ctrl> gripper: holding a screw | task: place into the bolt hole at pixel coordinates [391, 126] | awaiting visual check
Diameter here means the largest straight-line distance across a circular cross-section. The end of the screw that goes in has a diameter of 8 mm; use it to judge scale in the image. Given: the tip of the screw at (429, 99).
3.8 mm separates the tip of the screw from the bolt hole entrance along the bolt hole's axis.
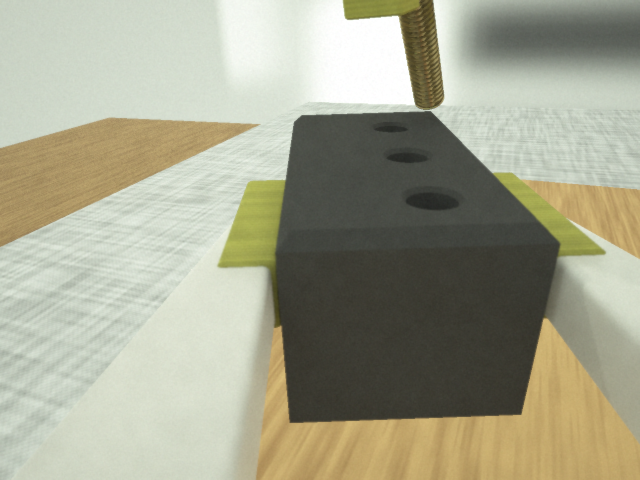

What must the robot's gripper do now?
Tilt the screw's rear end 11 degrees right and 32 degrees farther from the camera, pivoting on its tip. Shift the screw 9 mm left and 13 mm closer to the camera. Then guide it straight in.
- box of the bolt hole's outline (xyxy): [374, 122, 408, 131]
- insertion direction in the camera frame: [0.03, 0.89, 0.46]
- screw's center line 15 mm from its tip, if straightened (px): (433, 37)
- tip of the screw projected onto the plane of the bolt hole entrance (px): (428, 114)
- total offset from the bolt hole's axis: 16 mm
